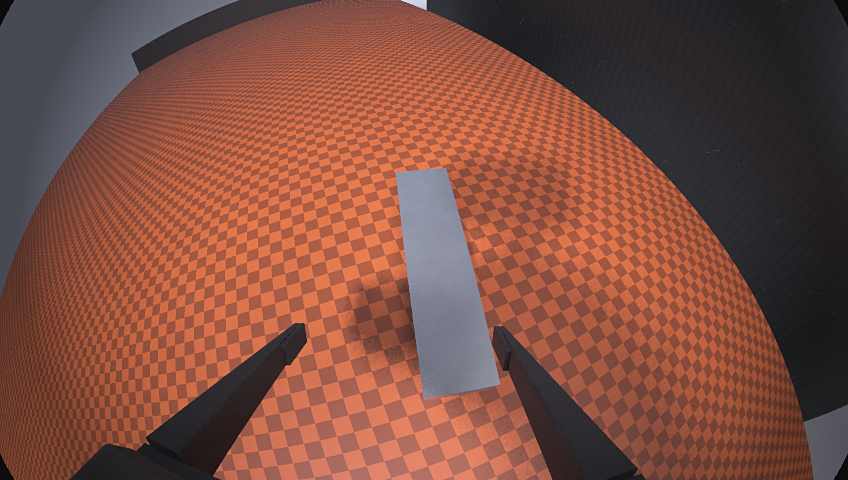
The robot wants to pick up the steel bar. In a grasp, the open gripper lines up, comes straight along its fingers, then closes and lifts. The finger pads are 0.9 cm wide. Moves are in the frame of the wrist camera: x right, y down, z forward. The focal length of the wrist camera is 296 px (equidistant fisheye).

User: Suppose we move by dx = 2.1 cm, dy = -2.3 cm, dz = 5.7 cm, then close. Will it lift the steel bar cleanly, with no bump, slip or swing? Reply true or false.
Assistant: true

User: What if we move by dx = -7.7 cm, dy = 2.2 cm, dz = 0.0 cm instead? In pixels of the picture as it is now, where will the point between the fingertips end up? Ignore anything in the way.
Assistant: (231, 367)

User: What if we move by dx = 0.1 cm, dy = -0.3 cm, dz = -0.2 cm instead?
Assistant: (399, 329)

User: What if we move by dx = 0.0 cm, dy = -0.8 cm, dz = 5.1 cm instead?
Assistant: (405, 291)

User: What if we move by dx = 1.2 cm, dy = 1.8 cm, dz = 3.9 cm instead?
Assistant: (427, 344)

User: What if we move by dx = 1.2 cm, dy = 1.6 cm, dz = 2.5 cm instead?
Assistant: (428, 352)

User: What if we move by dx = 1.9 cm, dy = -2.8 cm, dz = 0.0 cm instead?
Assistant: (448, 261)
